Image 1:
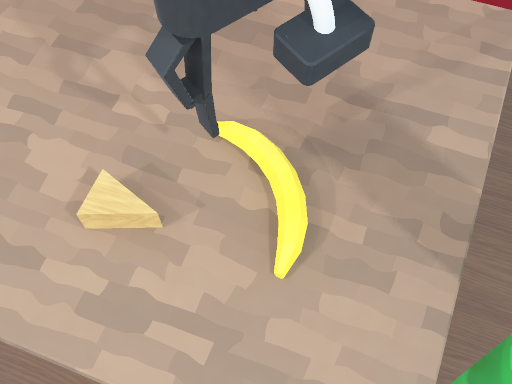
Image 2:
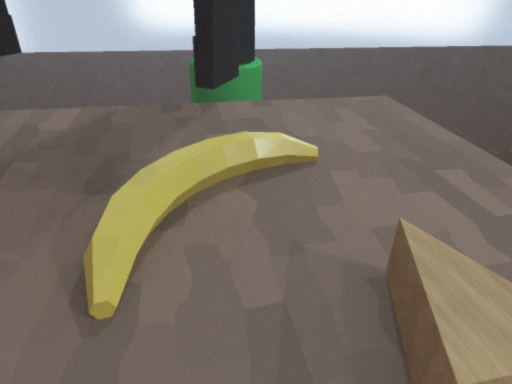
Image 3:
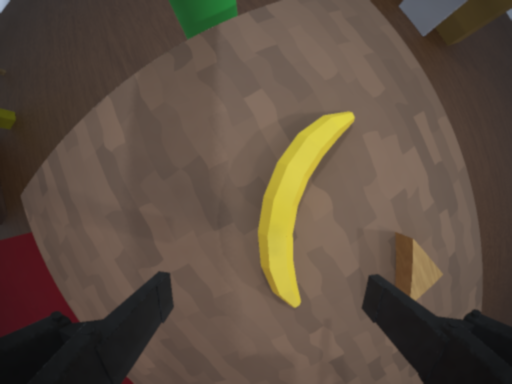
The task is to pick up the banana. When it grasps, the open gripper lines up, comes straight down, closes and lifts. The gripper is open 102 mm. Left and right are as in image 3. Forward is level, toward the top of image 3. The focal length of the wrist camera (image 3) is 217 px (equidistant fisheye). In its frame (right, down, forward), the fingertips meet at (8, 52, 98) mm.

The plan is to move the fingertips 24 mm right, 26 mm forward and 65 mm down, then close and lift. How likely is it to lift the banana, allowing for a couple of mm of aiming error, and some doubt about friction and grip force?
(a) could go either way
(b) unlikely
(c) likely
a

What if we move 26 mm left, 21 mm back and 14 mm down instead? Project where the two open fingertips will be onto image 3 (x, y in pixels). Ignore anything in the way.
(146, 303) and (309, 315)

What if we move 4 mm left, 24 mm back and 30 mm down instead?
(186, 299) and (335, 302)

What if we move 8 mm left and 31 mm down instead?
(177, 267) and (332, 272)

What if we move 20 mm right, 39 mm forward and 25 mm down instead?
(214, 210) and (380, 214)

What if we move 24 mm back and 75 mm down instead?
(205, 274) and (322, 276)

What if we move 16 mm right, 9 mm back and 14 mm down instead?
(209, 295) and (375, 291)
